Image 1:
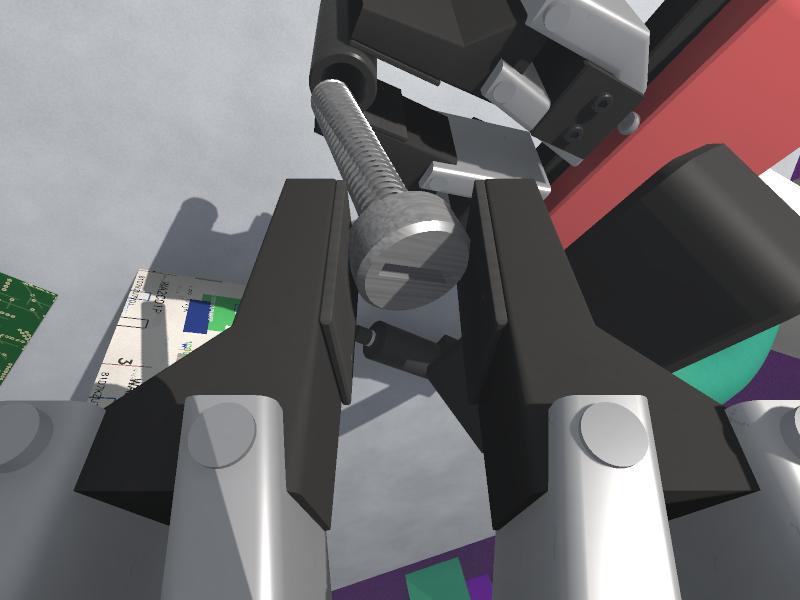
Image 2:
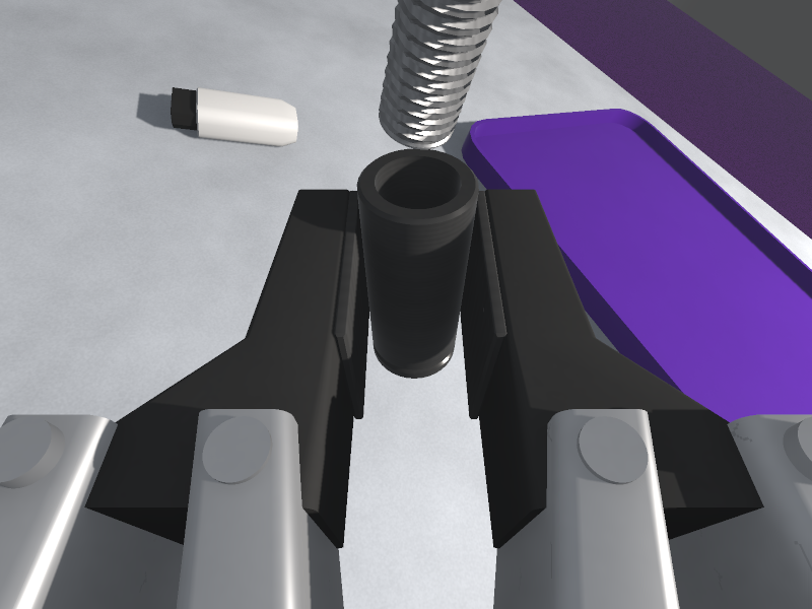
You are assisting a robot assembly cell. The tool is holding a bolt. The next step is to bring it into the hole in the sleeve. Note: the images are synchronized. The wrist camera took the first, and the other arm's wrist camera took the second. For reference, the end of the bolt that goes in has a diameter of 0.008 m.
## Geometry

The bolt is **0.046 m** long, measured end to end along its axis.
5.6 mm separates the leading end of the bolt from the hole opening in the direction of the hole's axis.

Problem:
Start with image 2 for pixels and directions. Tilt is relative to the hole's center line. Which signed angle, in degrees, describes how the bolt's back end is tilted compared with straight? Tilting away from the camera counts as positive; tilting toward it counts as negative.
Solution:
-13.0°
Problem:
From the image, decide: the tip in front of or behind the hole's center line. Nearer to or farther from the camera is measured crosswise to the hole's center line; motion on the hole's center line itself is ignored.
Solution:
Behind
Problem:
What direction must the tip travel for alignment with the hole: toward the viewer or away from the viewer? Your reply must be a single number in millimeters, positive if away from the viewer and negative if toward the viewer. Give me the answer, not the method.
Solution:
-2
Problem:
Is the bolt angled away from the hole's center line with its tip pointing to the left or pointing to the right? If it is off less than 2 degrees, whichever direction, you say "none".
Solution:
Left
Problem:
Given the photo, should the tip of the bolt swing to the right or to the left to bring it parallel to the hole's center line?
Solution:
Right
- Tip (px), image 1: (331, 99)
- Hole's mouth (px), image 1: (343, 86)
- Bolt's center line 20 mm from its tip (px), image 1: (360, 158)
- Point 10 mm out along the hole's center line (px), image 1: (341, 116)
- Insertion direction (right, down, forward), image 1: [-0.04, -0.82, 0.57]
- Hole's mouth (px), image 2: (417, 181)
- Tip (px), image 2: (416, 121)
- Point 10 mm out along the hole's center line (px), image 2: (420, 88)
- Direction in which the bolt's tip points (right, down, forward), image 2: [-0.19, 0.42, 0.89]
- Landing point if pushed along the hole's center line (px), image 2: (415, 169)
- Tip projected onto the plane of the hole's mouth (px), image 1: (332, 83)
